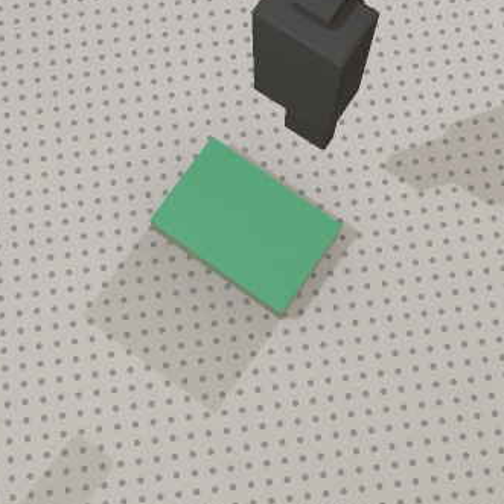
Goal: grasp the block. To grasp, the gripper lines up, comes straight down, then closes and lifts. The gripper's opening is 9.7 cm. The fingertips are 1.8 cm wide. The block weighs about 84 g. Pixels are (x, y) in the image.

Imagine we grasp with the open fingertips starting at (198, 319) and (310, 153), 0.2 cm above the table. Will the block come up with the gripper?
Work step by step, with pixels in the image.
Way in: clear.
The fingers overlap it by 2.4 cm from their tips.
Width at the pads: 4.8 cm
Once gripped, the pads press on it head-on.
Weight: about 84 g
Center of mass: (246, 228), 0.4 cm horizontally from the middle of where it's gripped
The pads can hold that.
Answer: Yes
